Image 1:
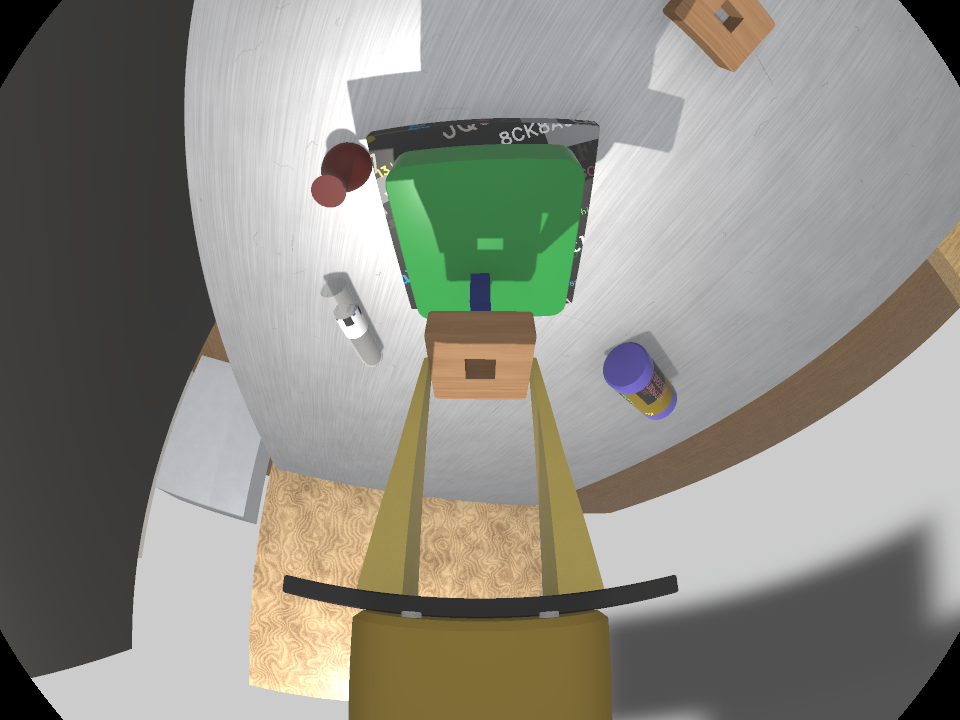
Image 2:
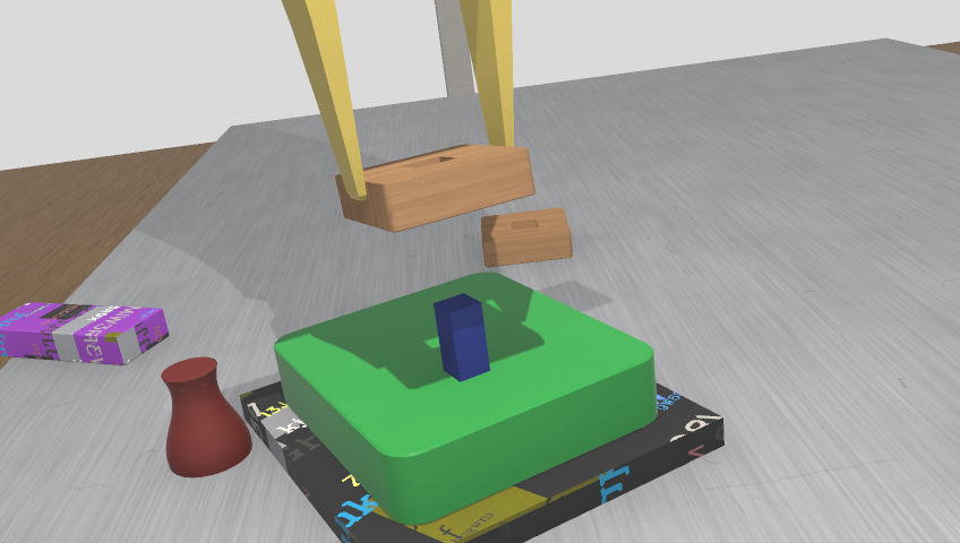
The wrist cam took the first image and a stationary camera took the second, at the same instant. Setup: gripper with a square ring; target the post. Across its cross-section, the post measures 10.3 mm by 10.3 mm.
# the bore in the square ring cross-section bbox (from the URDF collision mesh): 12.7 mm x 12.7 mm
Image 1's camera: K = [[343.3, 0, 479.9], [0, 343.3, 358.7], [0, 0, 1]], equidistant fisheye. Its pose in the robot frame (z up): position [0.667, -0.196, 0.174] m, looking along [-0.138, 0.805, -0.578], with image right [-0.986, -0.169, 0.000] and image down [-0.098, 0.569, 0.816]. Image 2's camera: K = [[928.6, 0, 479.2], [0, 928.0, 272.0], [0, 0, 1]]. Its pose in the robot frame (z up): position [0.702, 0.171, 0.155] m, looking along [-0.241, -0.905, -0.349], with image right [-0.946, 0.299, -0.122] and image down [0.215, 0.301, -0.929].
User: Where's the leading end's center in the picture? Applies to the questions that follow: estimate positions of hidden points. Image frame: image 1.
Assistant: (480, 347)
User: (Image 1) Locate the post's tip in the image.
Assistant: (480, 309)
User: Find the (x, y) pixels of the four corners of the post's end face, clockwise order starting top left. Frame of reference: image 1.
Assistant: (469, 302), (490, 301), (491, 315), (471, 316)
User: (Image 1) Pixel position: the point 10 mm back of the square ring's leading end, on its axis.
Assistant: (480, 364)
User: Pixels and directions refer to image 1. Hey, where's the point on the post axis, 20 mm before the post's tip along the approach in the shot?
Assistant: (480, 339)
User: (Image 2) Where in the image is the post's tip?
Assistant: (457, 302)
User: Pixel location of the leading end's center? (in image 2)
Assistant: (436, 206)
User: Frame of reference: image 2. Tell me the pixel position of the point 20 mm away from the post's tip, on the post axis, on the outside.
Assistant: (447, 237)
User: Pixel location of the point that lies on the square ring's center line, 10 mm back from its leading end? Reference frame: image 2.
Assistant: (429, 171)
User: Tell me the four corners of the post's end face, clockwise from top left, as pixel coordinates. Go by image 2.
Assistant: (433, 303), (463, 293), (481, 302), (450, 313)
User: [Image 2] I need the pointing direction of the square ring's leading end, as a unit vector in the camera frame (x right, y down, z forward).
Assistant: [0.18, 0.95, 0.25]
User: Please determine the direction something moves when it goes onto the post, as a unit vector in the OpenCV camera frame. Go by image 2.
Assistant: [0.12, 0.93, 0.35]
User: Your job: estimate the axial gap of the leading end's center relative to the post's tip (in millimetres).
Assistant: 28.3
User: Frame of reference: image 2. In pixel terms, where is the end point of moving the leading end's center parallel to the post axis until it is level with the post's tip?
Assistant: (449, 298)
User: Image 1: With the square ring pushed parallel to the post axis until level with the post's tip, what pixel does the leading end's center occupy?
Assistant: (480, 302)
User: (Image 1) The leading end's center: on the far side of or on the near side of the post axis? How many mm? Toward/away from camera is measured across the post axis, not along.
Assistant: 4.9 mm to the near side
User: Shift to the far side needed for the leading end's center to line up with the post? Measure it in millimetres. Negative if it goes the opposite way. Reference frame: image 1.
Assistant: 4.9
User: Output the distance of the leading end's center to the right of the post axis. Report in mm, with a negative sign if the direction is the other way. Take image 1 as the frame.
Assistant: 0.0
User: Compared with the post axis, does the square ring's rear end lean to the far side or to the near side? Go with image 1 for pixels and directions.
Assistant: near side
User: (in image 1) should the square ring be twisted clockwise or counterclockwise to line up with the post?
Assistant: counterclockwise
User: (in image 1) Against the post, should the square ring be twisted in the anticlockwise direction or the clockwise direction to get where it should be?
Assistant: anticlockwise
